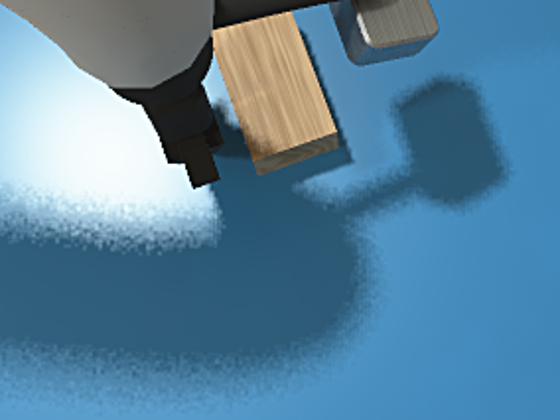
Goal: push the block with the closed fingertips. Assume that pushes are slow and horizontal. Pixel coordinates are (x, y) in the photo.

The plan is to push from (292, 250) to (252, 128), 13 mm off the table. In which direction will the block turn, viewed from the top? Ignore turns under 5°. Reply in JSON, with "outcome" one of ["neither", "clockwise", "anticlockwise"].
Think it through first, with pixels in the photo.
In the photo, it goes mostly up.
The center of mass is at (273, 89).
The push's line passes left of the center of mass.
Pushing up, left of the center of mass, turns it clockwise.
Answer: {"outcome": "clockwise"}
